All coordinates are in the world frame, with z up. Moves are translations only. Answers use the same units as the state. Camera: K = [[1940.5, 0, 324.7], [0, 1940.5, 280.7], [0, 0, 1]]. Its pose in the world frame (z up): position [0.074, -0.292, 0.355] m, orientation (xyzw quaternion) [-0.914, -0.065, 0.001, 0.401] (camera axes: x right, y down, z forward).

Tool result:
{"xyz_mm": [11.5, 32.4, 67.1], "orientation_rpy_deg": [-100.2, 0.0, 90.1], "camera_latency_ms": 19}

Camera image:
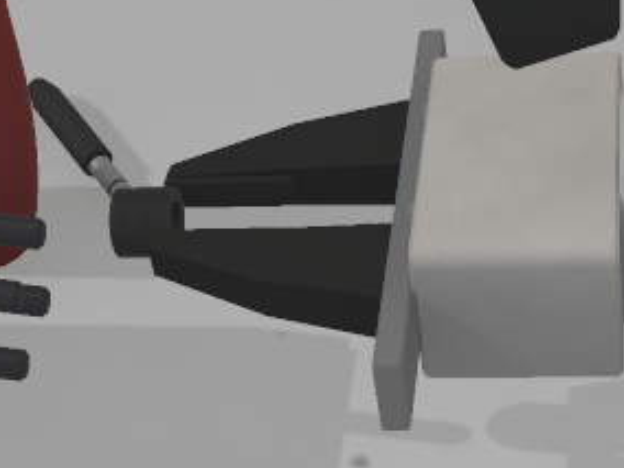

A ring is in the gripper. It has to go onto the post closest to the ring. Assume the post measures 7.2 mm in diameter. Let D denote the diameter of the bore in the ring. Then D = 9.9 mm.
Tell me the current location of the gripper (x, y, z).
[11.5, 32.4, 67.1]
